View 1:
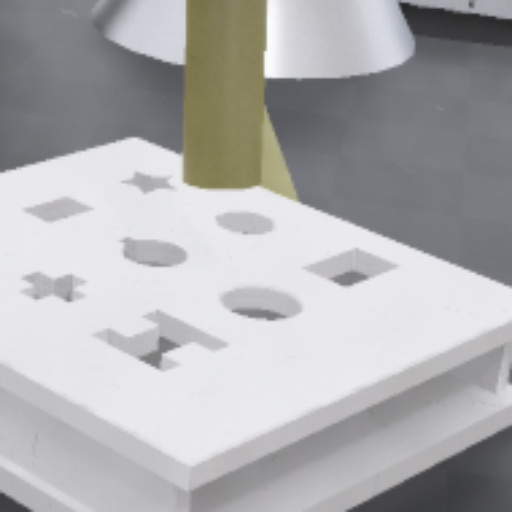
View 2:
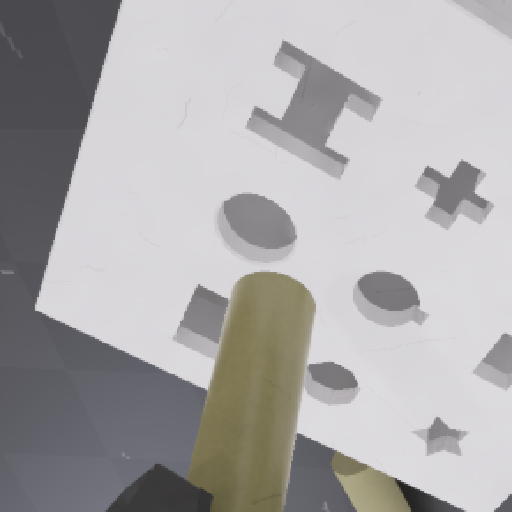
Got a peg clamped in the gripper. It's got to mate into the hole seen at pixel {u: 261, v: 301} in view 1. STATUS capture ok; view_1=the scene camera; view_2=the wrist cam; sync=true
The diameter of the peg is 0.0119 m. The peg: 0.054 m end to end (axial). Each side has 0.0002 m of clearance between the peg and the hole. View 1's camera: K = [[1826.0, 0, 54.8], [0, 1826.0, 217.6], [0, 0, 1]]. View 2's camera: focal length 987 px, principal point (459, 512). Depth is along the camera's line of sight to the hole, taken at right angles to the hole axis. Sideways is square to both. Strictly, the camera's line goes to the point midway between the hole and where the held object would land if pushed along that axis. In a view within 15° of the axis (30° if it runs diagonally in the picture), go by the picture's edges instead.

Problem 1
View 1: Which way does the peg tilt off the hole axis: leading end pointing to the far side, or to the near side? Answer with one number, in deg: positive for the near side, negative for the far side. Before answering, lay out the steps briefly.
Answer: Leading end at (221, 180)
20 mm back along its center line: (225, 48)
If it were straight, that would be at (235, 52)
The difference has a component of 4.4 px to the far side
At about 1.96 px/mm, that's 4.4 / 1.96 = 2.2 mm
Its back end leans asin(2.2 / 20) = 6° that way, so its leading end points to the near side
So: 6
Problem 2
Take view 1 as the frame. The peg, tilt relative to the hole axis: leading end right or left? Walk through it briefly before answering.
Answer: Leading end at (221, 180)
20 mm back along its center line: (225, 48)
If it were straight, that would be at (235, 52)
The difference has a component of 10.5 px left
At about 6.86 px/mm, that's 10.5 / 6.86 = 1.5 mm
Its back end leans asin(1.5 / 20) = 4° that way, so its leading end points right
So: right
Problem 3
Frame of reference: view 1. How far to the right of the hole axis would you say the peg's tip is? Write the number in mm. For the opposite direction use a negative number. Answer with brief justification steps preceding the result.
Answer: Leading end at (221, 180), hole at (261, 301)
Gap along the axis ≈ 19.1 mm
Pushed straight in, it lands at (208, 296)
Its miss has a component of 52.5 px left
Scale that way ≈ 6.54 px/mm
Offset = 52.5 / 6.54 = 8.0 mm
So: -8.0
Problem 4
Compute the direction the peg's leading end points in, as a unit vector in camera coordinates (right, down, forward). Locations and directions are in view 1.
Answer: [-0.01, 0.96, 0.26]
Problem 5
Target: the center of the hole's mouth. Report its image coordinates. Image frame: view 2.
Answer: (256, 230)
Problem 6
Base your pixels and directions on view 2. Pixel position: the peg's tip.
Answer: (273, 303)
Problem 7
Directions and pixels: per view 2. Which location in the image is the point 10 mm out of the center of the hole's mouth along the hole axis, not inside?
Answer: (238, 270)
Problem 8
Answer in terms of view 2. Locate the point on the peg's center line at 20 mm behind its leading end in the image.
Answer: (251, 414)
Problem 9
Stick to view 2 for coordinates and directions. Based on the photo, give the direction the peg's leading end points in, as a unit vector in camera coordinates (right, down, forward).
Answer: [0.03, -0.83, 0.56]
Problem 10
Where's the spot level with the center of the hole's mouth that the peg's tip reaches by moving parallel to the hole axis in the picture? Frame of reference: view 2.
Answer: (304, 224)
